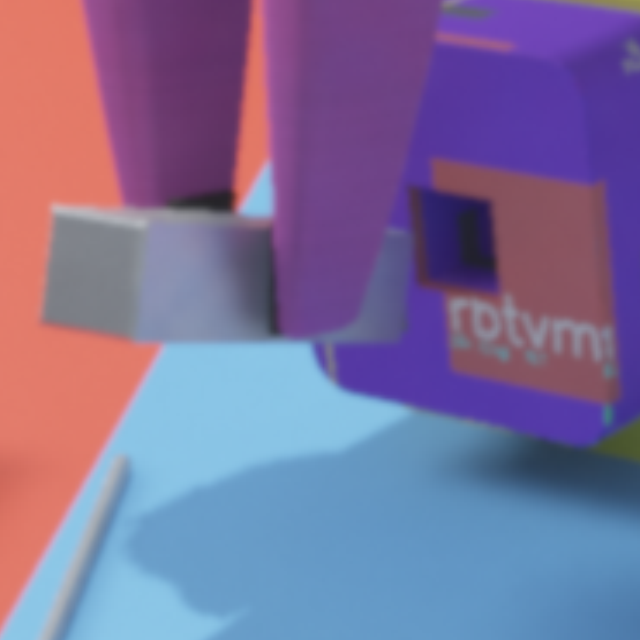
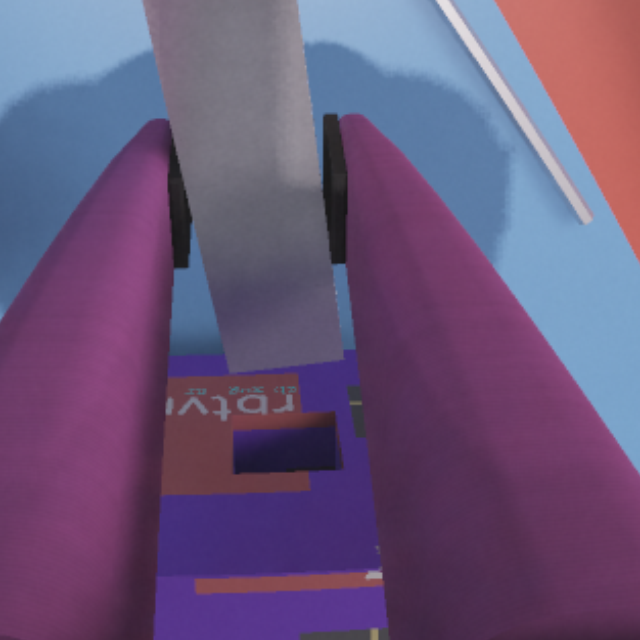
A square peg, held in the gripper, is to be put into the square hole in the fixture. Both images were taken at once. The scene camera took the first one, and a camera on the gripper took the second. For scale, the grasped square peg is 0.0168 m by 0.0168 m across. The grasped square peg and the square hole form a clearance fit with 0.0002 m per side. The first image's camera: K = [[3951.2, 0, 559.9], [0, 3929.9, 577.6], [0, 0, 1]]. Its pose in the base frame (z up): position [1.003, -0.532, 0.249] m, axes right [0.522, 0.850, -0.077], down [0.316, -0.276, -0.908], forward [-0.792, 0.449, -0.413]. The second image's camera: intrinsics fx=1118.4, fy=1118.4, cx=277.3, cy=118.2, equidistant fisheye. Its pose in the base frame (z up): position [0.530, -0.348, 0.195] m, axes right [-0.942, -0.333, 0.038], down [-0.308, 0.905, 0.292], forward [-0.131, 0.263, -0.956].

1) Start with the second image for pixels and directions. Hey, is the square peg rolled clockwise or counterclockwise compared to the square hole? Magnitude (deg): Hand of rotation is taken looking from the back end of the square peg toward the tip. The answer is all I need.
Clockwise, 1°
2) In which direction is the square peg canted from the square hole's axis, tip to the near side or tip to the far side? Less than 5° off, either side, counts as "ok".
Far side
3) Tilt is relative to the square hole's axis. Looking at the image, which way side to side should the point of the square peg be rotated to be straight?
Left
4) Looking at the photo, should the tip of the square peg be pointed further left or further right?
It should be pointed further left.
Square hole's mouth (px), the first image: (453, 243)
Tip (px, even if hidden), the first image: (363, 280)
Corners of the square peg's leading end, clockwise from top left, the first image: (329, 223), (411, 237), (399, 336), (316, 321)
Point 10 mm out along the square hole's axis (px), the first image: (413, 263)
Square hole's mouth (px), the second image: (285, 441)
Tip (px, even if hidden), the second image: (284, 328)
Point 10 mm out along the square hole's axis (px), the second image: (284, 388)
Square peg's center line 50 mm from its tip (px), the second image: (235, 55)
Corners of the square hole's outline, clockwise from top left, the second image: (232, 415), (335, 411), (344, 469), (232, 474)
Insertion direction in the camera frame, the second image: [0.02, 0.96, 0.29]
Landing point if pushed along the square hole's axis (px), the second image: (286, 445)
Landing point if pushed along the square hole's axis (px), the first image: (452, 236)
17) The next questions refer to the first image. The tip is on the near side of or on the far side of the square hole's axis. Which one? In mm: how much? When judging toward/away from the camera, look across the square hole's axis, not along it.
0 mm
